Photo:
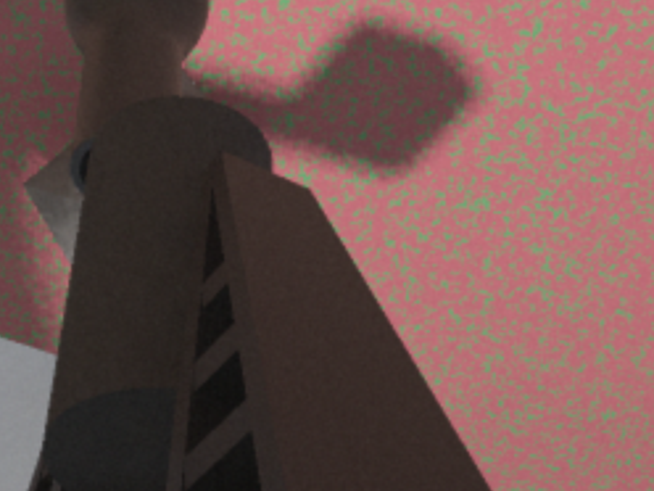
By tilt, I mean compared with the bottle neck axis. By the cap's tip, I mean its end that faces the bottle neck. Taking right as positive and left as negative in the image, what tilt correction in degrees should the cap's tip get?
-3°
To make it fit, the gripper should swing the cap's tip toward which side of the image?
Left
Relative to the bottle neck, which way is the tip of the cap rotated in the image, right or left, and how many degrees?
Right, 3 degrees
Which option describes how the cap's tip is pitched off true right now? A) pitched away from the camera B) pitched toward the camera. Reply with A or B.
B
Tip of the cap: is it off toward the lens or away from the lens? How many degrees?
Toward the lens, 4°
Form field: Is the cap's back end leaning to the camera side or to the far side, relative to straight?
The back end leans 4° to the far side.
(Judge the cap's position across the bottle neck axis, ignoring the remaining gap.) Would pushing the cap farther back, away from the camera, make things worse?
No
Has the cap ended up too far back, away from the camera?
No
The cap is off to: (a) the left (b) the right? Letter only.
b
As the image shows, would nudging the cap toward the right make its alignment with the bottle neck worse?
Yes
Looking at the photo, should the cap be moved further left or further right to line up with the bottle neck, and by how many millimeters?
Further left, 5.4 mm
